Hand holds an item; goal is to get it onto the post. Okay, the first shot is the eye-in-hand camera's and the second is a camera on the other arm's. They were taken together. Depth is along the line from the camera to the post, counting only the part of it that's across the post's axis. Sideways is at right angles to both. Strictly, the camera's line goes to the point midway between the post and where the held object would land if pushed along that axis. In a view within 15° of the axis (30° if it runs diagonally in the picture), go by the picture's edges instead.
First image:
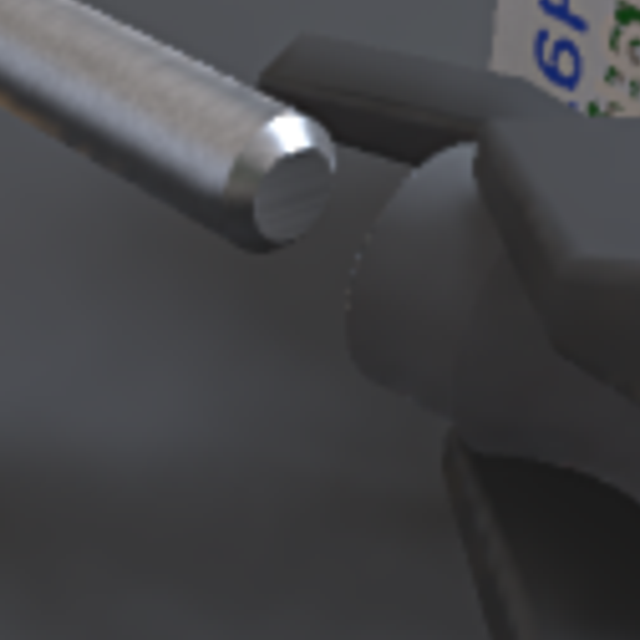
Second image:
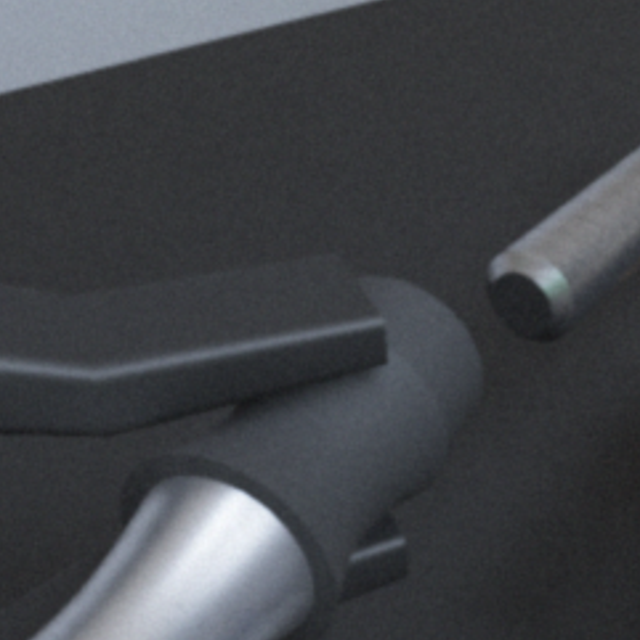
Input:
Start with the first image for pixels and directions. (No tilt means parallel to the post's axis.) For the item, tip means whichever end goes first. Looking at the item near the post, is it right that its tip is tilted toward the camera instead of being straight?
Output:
Yes

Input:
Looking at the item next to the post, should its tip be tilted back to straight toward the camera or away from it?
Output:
Its tip should be tilted back away from the camera.

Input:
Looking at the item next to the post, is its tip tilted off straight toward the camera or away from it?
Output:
Its tip is tilted off toward the camera.

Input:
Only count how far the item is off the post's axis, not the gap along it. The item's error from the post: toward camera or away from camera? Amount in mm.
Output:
Toward camera, 4.3 mm.
